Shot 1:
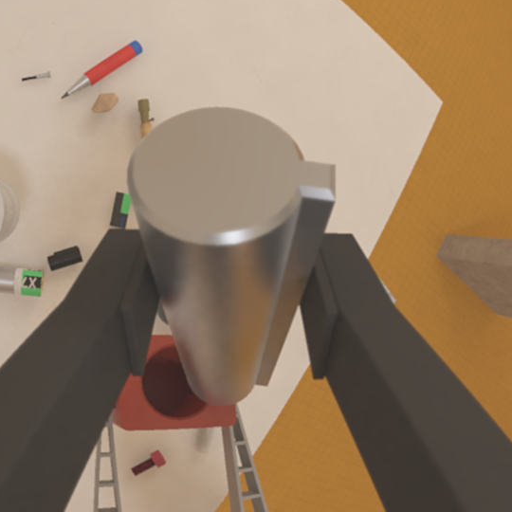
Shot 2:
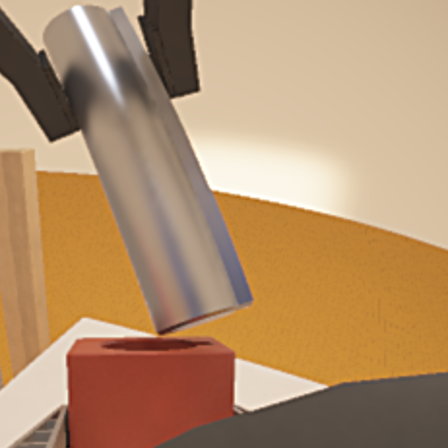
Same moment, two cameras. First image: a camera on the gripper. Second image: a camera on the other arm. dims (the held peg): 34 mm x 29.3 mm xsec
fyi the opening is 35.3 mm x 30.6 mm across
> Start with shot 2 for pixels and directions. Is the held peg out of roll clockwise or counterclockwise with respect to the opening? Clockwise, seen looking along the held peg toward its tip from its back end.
Clockwise

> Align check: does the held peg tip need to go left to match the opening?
Yes

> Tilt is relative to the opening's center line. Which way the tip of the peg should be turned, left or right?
It should be turned to the left.

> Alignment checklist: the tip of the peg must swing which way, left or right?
left

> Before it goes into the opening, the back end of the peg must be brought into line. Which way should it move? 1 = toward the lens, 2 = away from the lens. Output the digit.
1

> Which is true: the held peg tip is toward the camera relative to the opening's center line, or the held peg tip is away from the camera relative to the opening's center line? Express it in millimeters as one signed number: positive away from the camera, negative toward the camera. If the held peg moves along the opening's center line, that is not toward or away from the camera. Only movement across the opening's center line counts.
5.2

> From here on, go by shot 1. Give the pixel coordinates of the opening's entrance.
(178, 381)

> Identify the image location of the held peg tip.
(222, 372)

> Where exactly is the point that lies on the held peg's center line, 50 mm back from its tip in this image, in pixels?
(220, 331)

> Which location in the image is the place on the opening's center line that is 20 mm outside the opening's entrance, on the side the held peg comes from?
(190, 378)

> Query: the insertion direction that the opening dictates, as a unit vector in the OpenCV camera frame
[-0.35, 0.36, 0.87]

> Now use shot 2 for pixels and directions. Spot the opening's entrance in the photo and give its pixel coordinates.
(147, 343)

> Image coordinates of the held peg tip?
(199, 322)

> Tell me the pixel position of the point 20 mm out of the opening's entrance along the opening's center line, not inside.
(147, 281)

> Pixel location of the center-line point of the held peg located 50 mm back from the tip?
(148, 187)

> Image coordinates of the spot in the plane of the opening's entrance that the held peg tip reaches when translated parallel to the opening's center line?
(199, 342)

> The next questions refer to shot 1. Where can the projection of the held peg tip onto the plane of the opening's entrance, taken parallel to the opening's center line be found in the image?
(217, 373)

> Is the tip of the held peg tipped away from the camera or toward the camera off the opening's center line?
Away

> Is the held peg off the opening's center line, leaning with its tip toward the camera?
No

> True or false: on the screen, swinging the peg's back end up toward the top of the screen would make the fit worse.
True

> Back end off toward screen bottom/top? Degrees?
Toward screen top, 14°
